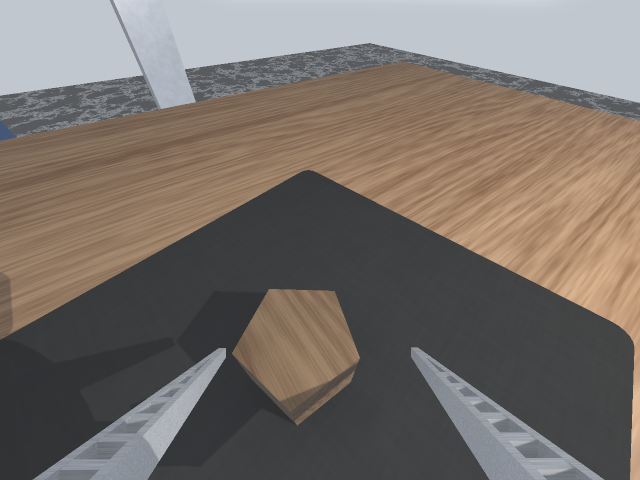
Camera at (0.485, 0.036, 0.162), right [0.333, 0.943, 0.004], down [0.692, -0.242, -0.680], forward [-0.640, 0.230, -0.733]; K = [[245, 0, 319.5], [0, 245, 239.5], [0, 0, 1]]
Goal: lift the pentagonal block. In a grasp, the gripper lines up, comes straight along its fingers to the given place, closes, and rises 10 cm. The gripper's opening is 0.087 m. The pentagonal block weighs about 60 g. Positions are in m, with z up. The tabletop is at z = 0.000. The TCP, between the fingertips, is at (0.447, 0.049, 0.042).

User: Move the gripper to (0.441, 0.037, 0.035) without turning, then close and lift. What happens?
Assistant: It's held firmly, and lifts cleanly.

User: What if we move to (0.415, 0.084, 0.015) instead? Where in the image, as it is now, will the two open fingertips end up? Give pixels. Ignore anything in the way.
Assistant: (287, 300) and (417, 300)

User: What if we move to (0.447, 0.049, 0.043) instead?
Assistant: (225, 352) and (411, 351)
